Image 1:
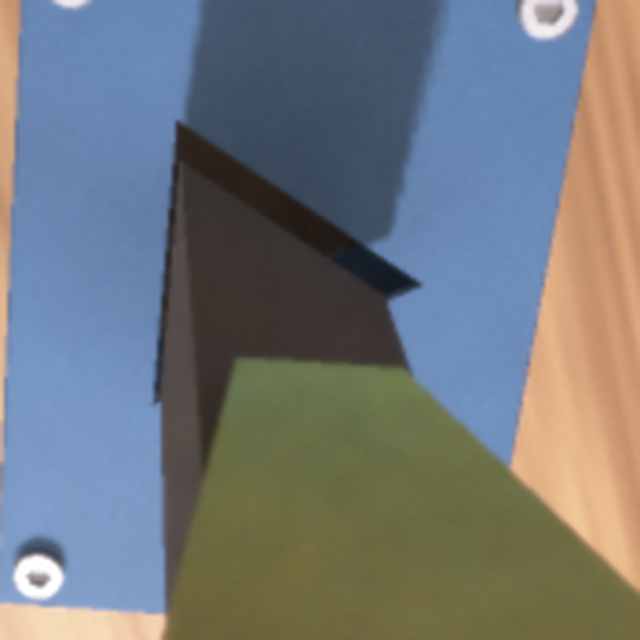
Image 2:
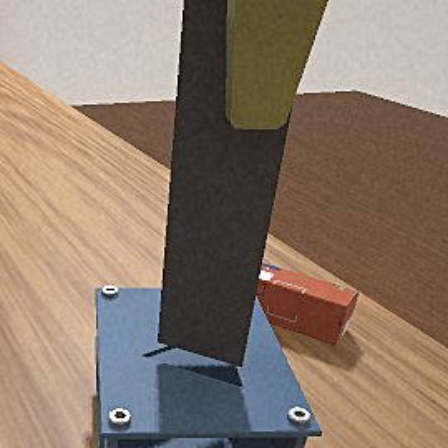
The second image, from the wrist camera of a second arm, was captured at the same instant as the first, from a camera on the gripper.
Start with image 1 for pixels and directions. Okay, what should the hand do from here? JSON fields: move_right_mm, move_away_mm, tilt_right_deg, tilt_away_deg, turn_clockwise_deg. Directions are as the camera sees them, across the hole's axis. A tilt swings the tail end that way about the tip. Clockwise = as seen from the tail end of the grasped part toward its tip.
{"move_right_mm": 1.3, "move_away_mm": 0.4, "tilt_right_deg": 0, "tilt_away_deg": 0, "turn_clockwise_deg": 0}
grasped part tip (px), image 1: [241, 287]
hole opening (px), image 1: [250, 273]
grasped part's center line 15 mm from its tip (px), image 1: [248, 334]
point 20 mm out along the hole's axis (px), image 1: [259, 335]
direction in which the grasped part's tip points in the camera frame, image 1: [0.04, -0.45, 0.89]
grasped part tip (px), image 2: [207, 342]
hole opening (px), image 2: [201, 355]
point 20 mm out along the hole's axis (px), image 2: [209, 301]
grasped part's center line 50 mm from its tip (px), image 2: [229, 186]
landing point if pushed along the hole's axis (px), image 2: [205, 355]
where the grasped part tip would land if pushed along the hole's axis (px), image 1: [239, 272]
